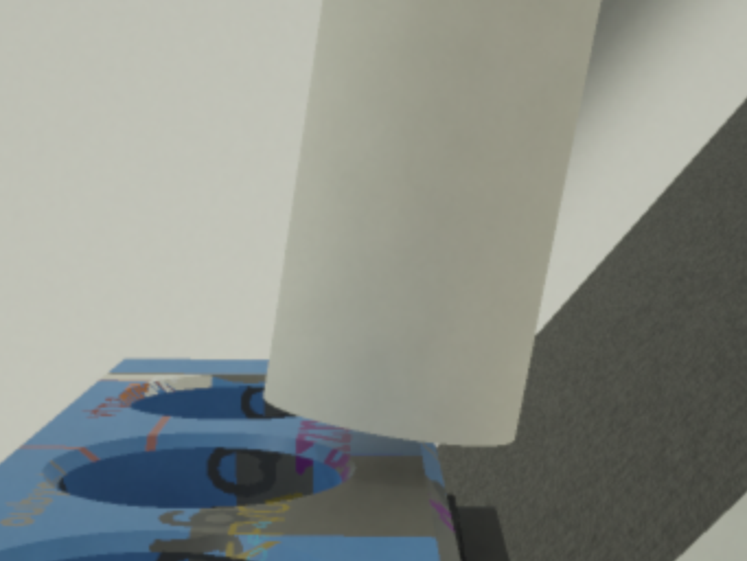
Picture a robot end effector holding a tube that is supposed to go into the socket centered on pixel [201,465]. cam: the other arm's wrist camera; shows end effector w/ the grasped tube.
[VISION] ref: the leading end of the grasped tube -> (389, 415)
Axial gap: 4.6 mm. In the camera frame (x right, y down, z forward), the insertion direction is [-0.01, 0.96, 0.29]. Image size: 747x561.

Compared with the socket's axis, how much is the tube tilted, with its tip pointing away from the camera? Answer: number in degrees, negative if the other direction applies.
-3

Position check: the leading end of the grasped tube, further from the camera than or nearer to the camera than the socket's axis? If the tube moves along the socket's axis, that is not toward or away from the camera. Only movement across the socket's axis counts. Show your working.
Tip at (389, 415), socket at (201, 465)
Gap along the axis ≈ 4.6 mm
Pushed straight in, it lands at (388, 455)
Its miss has a component of 10.1 px further from the camera
Scale that way ≈ 2.14 px/mm
Offset = 10.1 / 2.14 = 4.7 mm
=> further

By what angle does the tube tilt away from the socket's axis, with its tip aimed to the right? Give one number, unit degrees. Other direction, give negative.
-9

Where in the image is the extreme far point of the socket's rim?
(210, 435)

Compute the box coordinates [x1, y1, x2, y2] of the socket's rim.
[57, 435, 340, 504]

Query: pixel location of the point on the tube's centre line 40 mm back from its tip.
(453, 44)

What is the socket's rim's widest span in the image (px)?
283 px

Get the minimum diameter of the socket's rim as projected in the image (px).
69 px

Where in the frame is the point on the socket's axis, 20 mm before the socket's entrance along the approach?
(196, 280)

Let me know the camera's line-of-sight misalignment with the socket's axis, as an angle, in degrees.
76 degrees

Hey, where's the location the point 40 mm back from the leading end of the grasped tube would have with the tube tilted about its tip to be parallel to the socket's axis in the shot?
(395, 36)

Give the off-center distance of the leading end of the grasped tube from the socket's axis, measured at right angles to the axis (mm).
21.4 mm
